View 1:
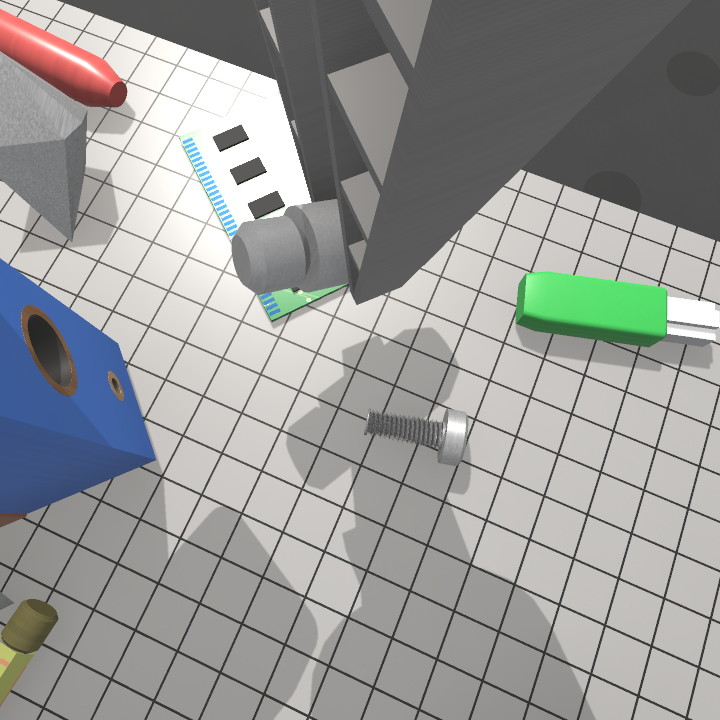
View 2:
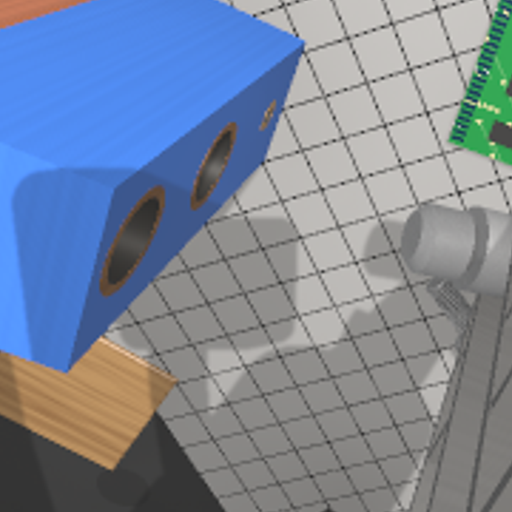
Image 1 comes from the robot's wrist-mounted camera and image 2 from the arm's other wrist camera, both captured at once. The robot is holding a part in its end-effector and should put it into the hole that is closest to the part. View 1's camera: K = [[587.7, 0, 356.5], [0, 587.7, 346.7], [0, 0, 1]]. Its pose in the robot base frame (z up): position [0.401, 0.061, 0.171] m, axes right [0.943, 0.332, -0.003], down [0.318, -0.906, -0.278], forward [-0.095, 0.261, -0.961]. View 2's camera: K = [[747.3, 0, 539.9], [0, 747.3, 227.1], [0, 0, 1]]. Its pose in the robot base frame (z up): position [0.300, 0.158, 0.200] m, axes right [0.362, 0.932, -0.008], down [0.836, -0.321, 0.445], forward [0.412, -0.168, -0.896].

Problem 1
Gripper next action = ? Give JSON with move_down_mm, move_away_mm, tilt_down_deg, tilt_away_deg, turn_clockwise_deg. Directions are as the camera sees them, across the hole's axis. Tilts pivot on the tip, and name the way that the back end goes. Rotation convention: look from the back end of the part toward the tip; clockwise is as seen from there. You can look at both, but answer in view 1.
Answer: {"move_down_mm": 3.1, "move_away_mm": -1.2, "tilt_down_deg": -10, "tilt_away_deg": -20, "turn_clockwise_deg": 0}
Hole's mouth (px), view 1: (50, 350)
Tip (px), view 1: (241, 260)
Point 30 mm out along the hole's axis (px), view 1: (187, 297)
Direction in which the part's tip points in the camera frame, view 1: [-0.85, 0.25, -0.46]
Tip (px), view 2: (411, 235)
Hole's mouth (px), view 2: (214, 166)
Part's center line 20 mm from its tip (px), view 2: (490, 252)
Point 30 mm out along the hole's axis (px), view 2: (348, 222)
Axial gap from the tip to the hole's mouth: 43.4 mm
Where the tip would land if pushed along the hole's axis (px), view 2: (218, 153)
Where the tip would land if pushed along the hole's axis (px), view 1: (45, 336)
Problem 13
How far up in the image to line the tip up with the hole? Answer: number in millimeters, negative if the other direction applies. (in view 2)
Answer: -2.8
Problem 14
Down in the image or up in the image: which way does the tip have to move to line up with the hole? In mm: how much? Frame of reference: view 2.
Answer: Down, 2.8 mm
